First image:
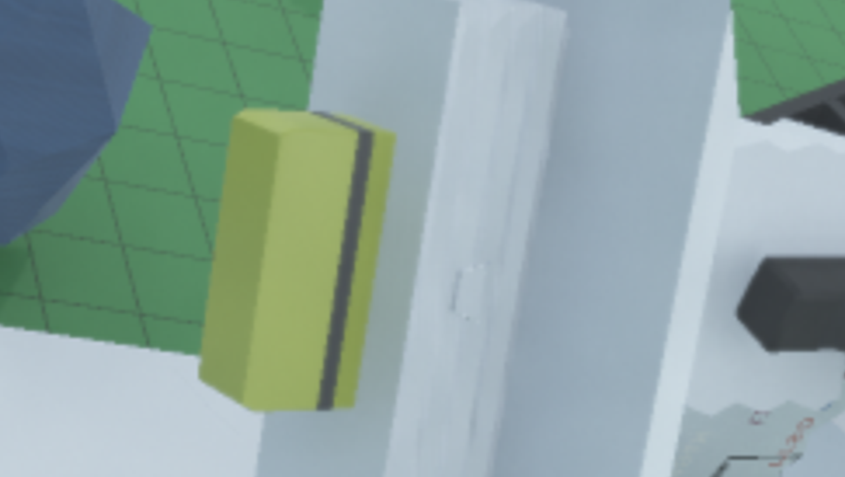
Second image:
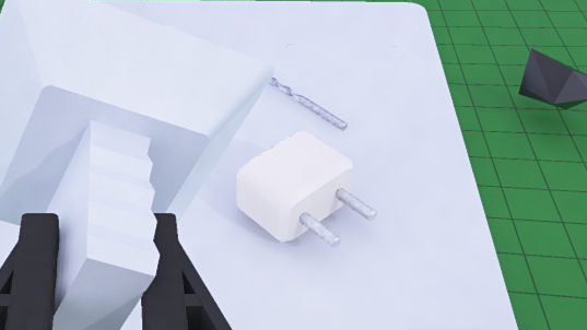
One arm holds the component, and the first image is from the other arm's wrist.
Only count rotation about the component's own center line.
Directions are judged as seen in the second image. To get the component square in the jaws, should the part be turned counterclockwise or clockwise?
Counterclockwise

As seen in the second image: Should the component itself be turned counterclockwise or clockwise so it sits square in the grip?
Counterclockwise

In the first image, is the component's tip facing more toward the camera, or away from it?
Toward

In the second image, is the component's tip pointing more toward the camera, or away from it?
Away

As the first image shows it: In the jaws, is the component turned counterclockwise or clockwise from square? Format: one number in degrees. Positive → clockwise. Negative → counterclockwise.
-22.0
